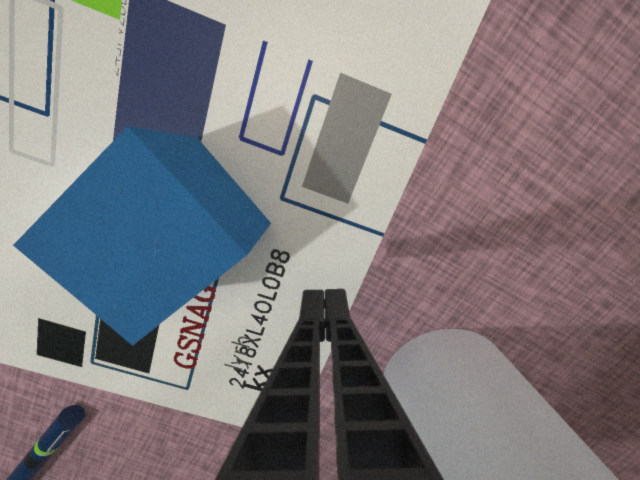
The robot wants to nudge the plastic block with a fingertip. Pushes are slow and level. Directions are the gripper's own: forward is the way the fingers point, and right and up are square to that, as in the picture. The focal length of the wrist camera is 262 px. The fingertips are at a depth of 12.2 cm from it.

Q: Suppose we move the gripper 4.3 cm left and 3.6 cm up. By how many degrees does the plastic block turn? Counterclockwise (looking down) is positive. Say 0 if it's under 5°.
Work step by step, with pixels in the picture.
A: The push goes from (324, 298) to (219, 226).
In the picture, it goes mostly left.
The center of mass is at (167, 232). Projected to the push's height, it's at (140, 245).
The push's line passes above the center of mass.
Pushing left, above the center of mass, turns it counterclockwise.
Answer: 21

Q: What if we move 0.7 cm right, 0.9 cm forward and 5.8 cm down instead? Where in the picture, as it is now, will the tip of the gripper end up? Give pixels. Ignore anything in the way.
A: (339, 381)
